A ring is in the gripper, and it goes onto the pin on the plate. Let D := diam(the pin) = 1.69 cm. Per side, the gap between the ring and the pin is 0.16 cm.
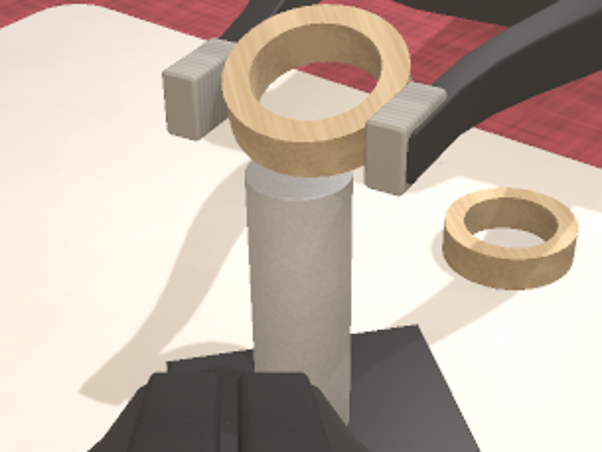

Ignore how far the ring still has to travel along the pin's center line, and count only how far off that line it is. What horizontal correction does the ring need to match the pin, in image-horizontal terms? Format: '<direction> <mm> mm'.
left 3.5 mm

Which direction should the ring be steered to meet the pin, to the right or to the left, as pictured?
It should be steered to the left.

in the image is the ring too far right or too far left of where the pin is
too far right

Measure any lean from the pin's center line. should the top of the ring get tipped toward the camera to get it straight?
no

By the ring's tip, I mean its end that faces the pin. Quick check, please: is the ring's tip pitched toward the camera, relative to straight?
No

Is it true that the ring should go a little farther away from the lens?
No

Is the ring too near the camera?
No

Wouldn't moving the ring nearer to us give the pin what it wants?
Yes

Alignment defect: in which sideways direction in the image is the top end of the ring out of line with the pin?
Left

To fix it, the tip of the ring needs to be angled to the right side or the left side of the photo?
It needs to be angled to the left side.

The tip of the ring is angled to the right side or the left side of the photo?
It is angled to the right side.
